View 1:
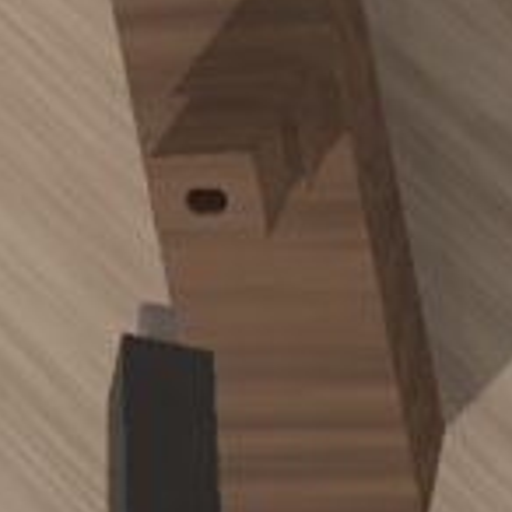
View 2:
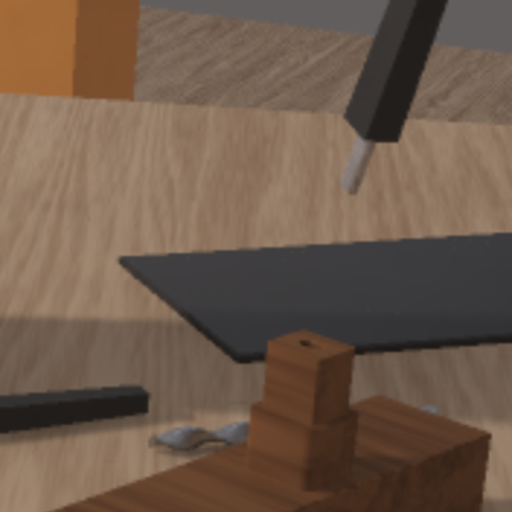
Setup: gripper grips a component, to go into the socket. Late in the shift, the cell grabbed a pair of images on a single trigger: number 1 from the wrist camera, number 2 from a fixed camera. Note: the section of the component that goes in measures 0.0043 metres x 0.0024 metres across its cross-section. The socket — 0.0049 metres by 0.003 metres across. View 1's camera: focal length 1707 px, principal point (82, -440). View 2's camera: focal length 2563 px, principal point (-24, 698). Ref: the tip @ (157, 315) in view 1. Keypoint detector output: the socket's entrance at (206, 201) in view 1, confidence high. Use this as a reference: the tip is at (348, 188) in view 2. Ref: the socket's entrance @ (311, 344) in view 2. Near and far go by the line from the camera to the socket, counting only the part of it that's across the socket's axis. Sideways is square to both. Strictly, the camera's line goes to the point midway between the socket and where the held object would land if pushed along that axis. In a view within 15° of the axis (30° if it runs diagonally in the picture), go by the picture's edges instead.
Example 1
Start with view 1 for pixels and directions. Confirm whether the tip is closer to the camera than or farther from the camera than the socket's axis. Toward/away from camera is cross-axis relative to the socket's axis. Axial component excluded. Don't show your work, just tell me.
Closer
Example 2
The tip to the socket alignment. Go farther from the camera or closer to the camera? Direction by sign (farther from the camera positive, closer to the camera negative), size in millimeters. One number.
3.5
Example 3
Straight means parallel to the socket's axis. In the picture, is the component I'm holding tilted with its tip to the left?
Yes
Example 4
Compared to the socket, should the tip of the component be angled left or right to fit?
Right.
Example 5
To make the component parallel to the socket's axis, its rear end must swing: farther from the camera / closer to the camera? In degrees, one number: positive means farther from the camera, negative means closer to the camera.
10.3
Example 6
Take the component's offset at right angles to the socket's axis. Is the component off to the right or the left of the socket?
It's off to the right.
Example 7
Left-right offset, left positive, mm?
-1.2 mm
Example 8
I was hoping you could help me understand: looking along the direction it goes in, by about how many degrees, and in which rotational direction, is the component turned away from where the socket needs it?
22.6° clockwise
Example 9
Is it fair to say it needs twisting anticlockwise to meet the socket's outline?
Yes
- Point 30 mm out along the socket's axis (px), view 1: (130, 340)
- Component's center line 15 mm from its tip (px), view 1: (160, 398)
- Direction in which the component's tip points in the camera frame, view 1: [0.03, -0.04, 1.00]
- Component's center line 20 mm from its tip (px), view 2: (386, 87)
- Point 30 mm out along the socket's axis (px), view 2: (328, 183)
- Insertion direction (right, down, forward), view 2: [-0.04, 0.89, 0.45]
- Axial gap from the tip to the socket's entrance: 29.4 mm
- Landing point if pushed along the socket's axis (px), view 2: (331, 346)
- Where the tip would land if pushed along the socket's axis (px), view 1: (229, 181)
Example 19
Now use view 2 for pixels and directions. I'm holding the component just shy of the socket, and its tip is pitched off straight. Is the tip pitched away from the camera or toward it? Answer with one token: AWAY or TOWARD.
AWAY
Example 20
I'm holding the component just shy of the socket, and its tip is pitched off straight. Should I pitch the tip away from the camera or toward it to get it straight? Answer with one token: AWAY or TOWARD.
TOWARD
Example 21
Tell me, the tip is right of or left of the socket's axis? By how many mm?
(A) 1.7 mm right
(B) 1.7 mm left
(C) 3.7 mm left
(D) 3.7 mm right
D
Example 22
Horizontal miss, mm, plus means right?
3.7 mm
